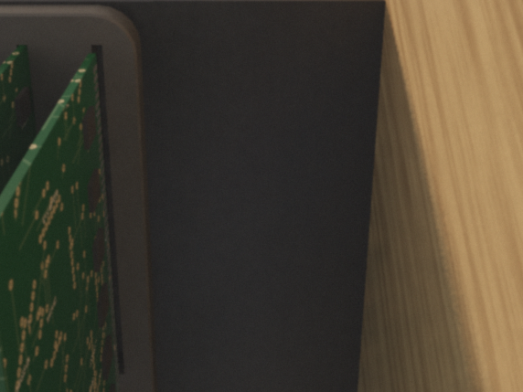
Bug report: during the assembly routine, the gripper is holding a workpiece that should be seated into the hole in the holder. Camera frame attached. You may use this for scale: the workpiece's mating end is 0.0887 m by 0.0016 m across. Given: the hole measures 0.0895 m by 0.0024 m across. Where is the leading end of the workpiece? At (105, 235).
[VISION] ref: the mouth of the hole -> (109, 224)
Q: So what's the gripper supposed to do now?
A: It's lined up and straight, so guide it straight in.
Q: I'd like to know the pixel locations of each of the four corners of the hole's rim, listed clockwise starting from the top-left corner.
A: (91, 51), (102, 51), (124, 369), (115, 369)
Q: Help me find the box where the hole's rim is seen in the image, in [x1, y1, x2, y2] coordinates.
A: [91, 51, 124, 369]
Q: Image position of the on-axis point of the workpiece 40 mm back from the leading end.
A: (65, 364)
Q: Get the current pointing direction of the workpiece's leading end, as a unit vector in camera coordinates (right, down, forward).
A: [-0.01, -0.33, 0.94]
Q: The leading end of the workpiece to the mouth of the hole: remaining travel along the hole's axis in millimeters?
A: 5 mm
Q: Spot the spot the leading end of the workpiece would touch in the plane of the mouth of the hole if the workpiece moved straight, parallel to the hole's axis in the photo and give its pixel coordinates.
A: (109, 224)
